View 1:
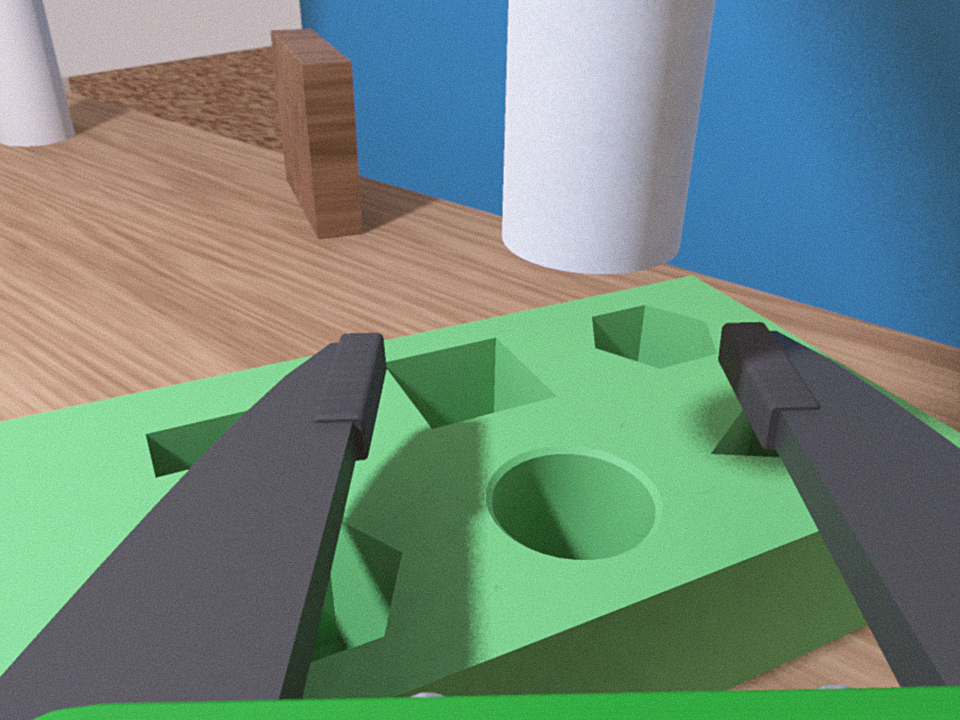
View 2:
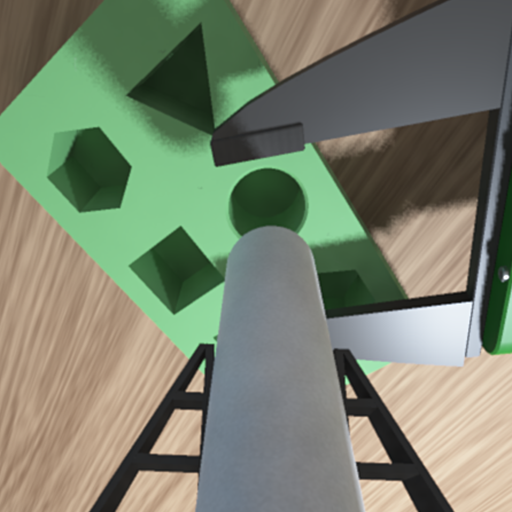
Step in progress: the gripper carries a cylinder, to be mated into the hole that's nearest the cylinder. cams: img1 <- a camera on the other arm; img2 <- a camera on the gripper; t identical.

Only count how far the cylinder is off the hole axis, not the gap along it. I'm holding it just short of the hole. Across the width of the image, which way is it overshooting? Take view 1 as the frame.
To the left.
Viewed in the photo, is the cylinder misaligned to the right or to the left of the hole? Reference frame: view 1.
Left
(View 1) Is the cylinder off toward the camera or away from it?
toward
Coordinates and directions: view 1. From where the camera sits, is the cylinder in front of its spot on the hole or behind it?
in front
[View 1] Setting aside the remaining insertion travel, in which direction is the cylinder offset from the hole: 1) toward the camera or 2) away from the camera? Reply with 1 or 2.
1
